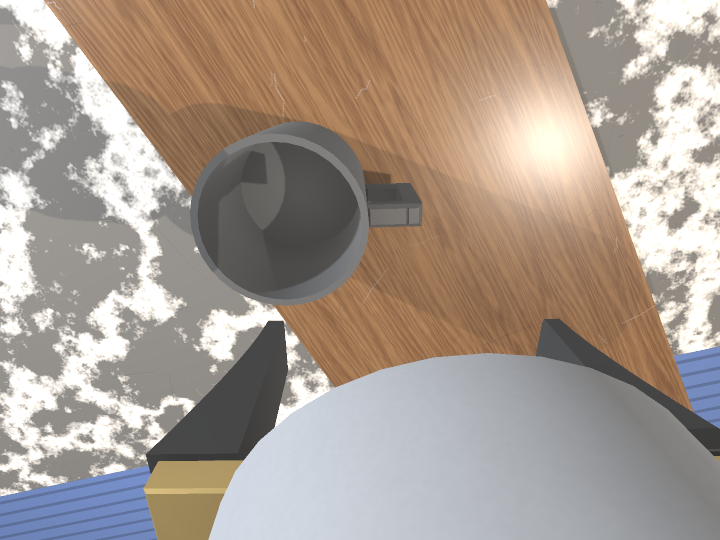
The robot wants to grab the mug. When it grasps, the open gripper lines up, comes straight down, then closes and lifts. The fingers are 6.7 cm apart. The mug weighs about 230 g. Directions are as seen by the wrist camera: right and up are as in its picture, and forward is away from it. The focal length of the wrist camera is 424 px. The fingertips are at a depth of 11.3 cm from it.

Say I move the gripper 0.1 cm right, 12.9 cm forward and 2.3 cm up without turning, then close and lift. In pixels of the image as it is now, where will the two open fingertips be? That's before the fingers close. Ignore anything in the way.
(327, 265) and (445, 264)

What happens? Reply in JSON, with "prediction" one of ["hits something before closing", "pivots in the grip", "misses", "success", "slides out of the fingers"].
{"prediction": "hits something before closing"}
